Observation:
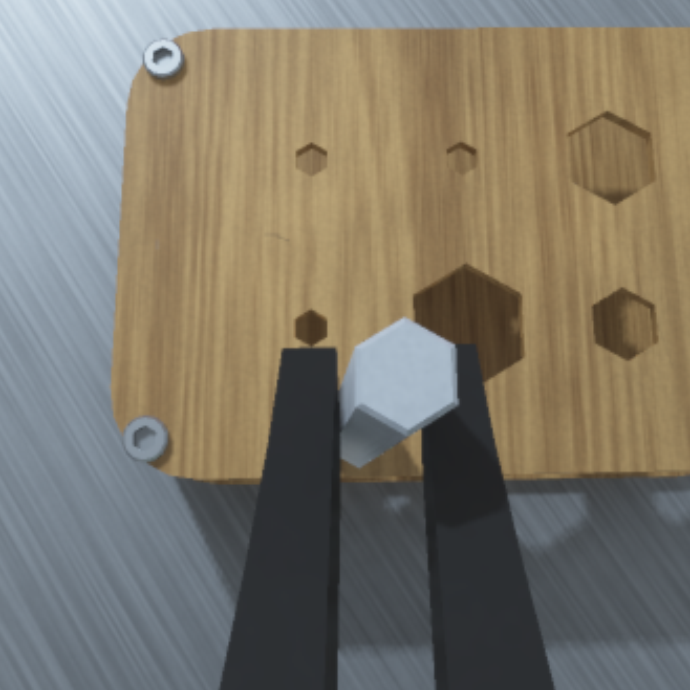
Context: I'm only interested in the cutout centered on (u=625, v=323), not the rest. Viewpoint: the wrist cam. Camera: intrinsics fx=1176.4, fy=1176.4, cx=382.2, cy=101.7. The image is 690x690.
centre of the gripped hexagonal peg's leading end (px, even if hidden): (358, 433)
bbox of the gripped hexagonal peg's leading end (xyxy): [332, 404, 384, 462]
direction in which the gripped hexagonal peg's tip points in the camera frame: [-0.07, 0.33, 0.94]
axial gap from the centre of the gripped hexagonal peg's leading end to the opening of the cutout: 1 mm
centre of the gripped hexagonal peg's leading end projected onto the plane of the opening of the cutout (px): (358, 434)

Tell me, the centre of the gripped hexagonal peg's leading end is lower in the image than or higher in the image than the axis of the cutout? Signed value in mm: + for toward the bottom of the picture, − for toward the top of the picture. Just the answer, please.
16

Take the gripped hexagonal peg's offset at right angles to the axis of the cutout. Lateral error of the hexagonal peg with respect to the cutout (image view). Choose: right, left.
Left

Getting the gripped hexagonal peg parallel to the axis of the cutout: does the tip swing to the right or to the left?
right

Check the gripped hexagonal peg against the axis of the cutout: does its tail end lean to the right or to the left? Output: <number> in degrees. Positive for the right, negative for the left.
2
